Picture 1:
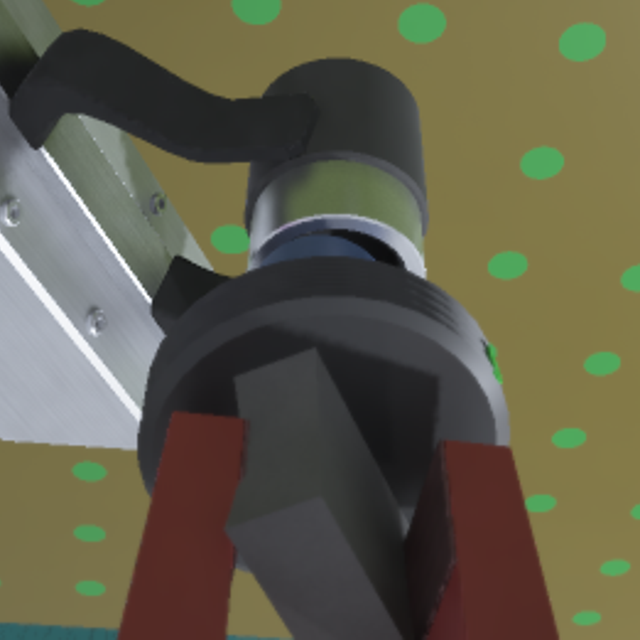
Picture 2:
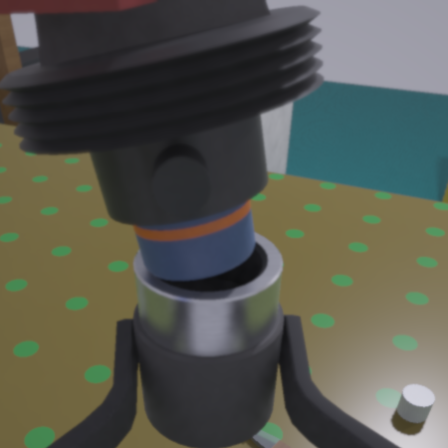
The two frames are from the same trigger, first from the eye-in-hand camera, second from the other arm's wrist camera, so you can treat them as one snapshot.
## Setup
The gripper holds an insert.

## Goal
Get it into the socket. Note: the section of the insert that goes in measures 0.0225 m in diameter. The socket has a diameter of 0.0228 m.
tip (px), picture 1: (318, 288)
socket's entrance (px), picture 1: (336, 280)
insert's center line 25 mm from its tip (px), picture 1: (323, 392)
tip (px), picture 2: (200, 254)
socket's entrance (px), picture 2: (208, 257)
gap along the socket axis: 2 mm
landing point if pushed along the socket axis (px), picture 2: (200, 264)
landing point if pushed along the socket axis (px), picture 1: (318, 277)

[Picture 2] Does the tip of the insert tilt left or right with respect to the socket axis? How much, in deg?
10 deg right

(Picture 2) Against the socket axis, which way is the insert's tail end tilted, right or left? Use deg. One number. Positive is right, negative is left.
-10

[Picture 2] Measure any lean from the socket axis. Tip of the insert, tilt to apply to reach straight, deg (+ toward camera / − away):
-7°

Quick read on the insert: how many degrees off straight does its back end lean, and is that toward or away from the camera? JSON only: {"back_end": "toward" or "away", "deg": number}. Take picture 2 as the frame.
{"back_end": "away", "deg": 7}

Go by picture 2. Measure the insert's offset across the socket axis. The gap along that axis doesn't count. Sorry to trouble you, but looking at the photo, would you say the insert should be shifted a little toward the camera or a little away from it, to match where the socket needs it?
away

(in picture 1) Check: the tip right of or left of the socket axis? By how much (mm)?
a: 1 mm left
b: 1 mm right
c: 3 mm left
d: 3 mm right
c

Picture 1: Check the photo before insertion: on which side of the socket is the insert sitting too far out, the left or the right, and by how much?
The left, 3 mm

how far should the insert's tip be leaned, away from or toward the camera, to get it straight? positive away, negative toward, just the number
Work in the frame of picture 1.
-12°

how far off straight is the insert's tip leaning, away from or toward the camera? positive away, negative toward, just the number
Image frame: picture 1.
+12°
